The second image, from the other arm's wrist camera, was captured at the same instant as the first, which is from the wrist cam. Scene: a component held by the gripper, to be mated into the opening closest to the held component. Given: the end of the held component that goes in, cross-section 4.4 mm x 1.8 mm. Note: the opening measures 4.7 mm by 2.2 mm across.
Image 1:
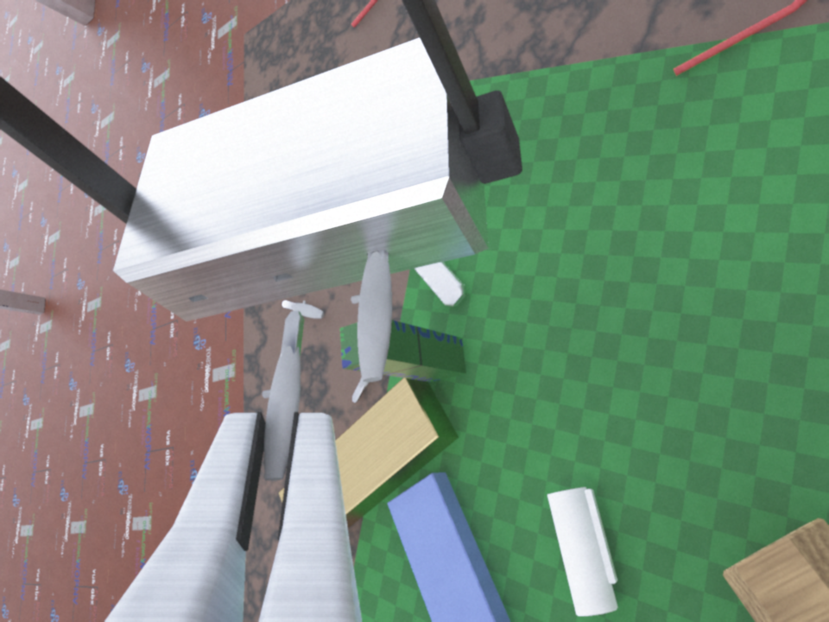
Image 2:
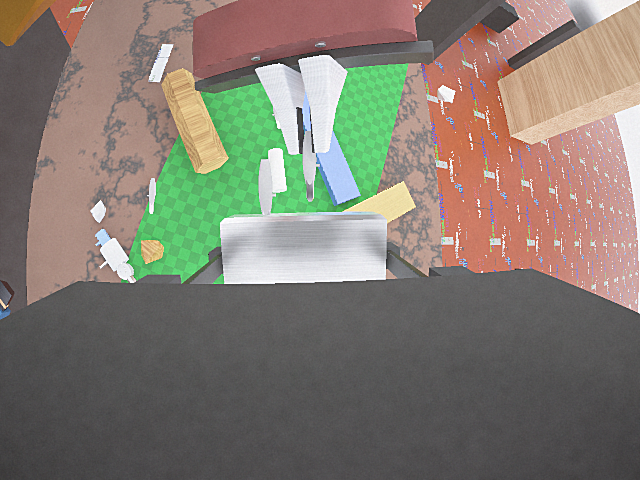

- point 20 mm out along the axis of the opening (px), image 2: [310, 175]
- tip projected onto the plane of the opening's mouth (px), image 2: [310, 212]
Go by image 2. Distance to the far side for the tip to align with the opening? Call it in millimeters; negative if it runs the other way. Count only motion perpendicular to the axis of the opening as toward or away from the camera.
-5.6
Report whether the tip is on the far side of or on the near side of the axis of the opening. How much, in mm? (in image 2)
far side, 5.6 mm
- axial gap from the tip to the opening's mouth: 6.1 mm
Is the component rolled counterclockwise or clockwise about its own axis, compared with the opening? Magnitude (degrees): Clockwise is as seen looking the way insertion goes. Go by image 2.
0°
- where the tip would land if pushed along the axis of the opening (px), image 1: [297, 288]
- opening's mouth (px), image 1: [282, 277]
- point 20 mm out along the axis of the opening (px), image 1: [271, 358]
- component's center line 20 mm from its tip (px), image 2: [309, 164]
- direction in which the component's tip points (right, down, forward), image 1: [0.01, -0.86, 0.51]
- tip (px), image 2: [310, 201]
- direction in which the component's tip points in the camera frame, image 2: [0.01, 0.98, 0.18]
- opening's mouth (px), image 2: [311, 213]
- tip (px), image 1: [295, 311]
